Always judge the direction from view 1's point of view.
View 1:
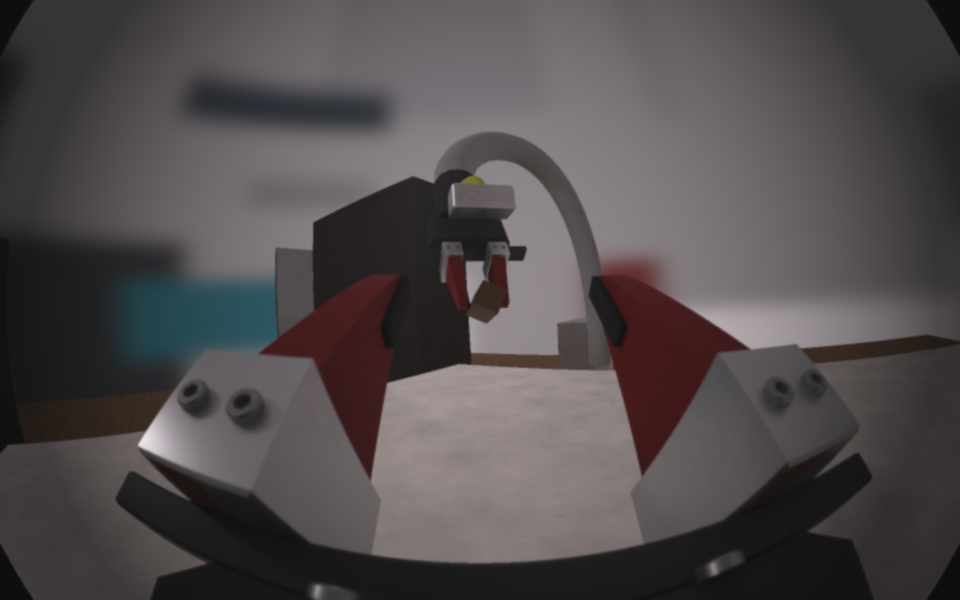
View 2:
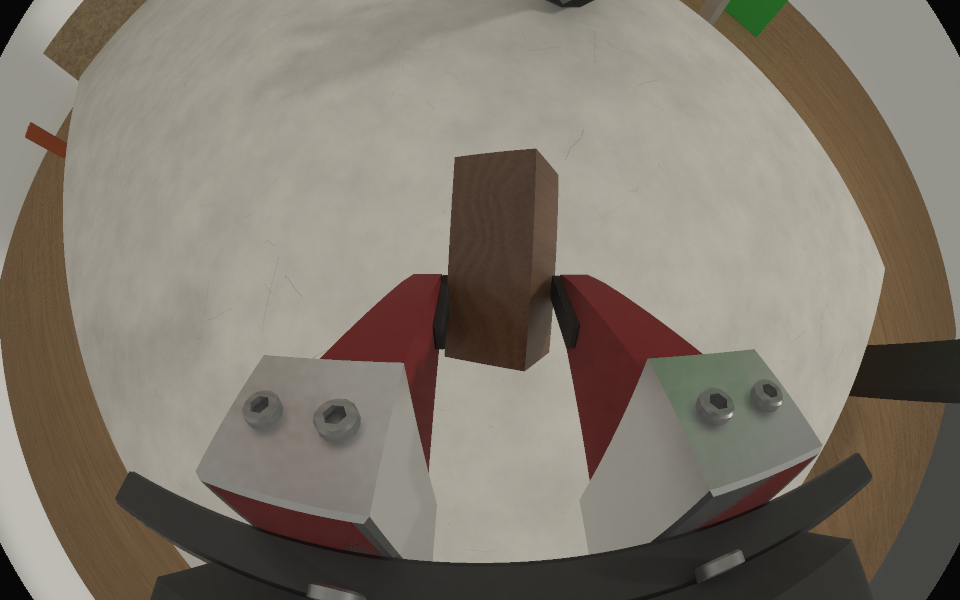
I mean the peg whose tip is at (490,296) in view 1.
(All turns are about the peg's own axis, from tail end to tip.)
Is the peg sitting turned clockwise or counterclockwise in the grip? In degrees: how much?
Clockwise, 27°
